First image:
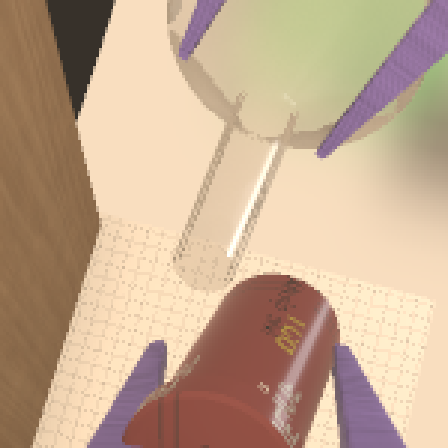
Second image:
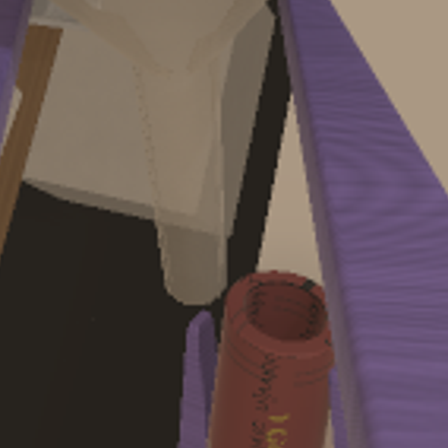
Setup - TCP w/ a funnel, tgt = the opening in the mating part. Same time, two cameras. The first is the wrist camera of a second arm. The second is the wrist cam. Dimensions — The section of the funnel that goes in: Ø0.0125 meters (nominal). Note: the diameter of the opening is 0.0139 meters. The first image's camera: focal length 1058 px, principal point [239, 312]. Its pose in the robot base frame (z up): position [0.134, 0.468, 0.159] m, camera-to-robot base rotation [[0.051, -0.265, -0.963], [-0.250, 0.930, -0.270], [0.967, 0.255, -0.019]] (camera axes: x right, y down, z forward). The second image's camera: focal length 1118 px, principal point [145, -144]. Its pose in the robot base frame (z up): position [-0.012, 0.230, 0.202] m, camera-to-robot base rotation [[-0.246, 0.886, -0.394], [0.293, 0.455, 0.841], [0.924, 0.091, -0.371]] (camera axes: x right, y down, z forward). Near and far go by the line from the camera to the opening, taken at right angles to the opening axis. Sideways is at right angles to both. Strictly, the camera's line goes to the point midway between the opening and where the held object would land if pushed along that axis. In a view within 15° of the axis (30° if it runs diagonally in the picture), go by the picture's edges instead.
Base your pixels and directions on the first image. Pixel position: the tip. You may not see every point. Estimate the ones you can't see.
[203, 267]
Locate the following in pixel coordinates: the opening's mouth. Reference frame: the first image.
[277, 330]
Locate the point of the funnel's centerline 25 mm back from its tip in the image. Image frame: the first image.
[238, 181]
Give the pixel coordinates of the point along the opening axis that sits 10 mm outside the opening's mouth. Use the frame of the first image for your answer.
[290, 304]
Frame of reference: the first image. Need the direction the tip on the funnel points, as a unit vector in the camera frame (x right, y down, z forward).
[-0.22, 0.63, -0.74]
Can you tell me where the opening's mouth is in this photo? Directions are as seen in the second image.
[285, 310]
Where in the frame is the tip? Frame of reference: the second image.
[195, 279]
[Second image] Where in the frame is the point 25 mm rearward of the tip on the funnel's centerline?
[185, 169]
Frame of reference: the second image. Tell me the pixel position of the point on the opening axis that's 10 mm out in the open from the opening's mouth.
[292, 260]
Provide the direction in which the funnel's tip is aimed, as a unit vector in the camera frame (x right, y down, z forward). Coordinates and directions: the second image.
[0.09, 0.85, 0.51]
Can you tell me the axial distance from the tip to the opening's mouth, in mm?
4
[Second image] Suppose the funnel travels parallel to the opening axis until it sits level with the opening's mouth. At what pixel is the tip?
[193, 299]
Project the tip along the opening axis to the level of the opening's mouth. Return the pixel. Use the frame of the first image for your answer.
[196, 276]
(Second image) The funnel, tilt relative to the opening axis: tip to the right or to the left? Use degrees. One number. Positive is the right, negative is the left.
7
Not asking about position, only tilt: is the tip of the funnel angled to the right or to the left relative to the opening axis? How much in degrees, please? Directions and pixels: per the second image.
7° right
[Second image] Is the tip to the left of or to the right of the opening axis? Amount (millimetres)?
15 mm left
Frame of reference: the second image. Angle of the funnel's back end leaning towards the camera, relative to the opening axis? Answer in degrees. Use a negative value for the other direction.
13
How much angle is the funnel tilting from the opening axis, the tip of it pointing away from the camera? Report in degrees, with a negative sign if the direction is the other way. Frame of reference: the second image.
13
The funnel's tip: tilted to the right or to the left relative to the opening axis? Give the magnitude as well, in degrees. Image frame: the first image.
8° right
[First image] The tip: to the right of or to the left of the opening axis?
Left
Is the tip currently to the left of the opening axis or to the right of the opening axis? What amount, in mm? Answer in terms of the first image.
15 mm left
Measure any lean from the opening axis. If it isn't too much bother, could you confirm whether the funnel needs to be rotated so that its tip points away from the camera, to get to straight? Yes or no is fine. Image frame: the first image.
No
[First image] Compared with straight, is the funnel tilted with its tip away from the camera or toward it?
It's tilted with its tip away from the camera.
